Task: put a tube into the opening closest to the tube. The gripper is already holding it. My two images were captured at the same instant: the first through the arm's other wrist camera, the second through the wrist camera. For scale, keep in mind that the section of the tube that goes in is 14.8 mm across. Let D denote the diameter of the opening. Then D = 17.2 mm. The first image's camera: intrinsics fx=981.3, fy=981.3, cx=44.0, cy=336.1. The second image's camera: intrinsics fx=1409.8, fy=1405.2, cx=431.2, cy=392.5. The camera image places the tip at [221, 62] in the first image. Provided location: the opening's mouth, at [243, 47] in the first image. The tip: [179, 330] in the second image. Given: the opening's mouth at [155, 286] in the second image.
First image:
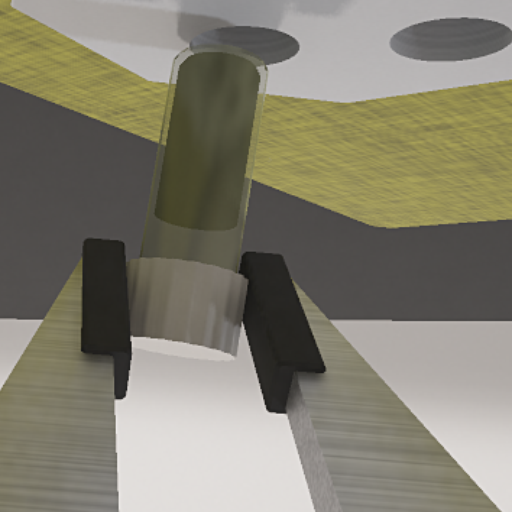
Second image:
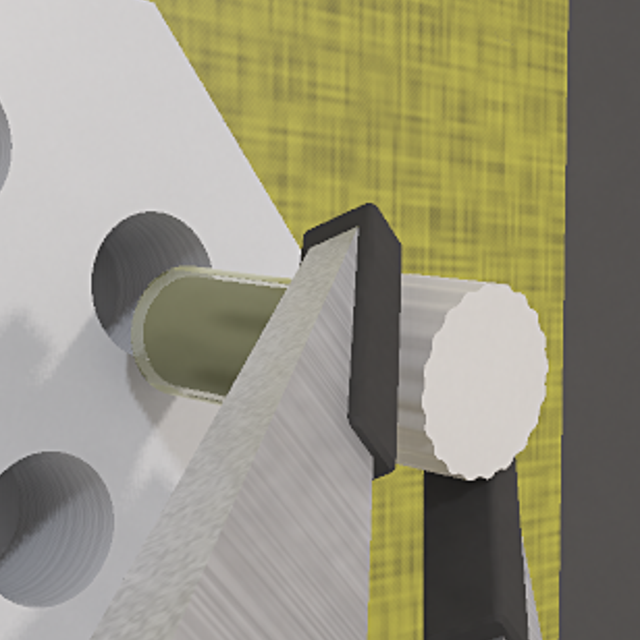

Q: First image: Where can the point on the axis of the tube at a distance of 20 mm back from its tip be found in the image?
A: [200, 187]
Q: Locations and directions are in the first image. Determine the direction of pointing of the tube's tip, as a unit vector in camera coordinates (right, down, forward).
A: [0.17, -0.98, 0.11]
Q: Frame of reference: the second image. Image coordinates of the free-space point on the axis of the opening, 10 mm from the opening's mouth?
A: [209, 285]
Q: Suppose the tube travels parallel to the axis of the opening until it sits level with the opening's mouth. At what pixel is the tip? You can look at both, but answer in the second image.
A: [158, 329]
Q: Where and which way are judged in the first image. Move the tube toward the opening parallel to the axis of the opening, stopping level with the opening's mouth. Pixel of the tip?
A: [222, 38]
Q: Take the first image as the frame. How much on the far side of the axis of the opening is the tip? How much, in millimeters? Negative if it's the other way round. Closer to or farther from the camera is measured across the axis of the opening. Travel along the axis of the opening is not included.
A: -4
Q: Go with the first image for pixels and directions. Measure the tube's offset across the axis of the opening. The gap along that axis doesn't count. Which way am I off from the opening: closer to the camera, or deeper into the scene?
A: Closer to the camera.
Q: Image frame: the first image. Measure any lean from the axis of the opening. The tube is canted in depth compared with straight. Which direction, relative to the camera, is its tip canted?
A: Away from the camera
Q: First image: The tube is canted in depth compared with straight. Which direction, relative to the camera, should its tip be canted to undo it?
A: Toward the camera
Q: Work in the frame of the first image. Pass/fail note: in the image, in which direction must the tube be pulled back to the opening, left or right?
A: Right
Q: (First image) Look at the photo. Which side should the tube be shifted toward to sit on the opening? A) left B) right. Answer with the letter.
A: B
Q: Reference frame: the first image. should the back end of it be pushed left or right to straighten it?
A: right
